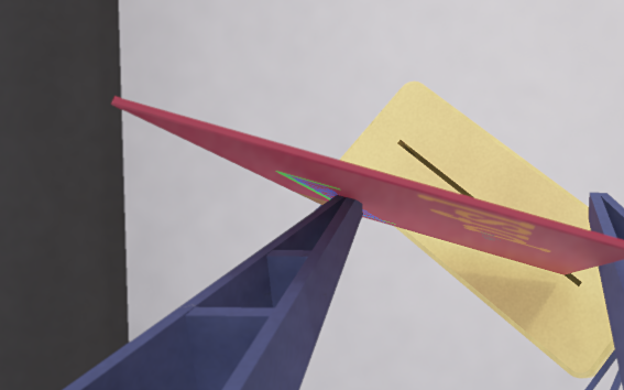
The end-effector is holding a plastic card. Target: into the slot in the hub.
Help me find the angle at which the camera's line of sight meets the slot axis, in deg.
16°
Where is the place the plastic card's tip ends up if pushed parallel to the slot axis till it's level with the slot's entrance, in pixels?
(450, 244)
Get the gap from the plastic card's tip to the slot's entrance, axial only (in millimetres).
7.3 mm
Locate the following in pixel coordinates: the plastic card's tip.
(443, 238)
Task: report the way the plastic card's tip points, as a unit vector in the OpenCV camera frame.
[0.01, 0.20, 0.98]
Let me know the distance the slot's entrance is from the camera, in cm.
16.2 cm
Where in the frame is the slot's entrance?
(484, 209)
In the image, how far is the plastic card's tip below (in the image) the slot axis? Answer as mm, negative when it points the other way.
+7.8
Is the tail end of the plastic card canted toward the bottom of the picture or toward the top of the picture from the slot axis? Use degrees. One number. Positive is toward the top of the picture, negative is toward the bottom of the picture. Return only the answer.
-6
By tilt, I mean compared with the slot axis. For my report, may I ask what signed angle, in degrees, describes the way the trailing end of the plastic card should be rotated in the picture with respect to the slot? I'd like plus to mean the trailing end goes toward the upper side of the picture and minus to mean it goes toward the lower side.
+6°
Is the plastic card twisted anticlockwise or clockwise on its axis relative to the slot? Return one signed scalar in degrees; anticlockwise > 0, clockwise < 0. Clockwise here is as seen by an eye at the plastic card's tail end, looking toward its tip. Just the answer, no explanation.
+23
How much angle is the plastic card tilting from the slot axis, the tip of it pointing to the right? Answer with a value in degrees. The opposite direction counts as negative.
-9
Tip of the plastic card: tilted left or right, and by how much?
Left by 9°
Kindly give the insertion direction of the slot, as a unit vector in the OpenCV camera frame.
[0.16, 0.30, 0.94]
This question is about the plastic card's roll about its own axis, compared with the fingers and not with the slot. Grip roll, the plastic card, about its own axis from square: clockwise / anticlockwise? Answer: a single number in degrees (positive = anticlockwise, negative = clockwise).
-15
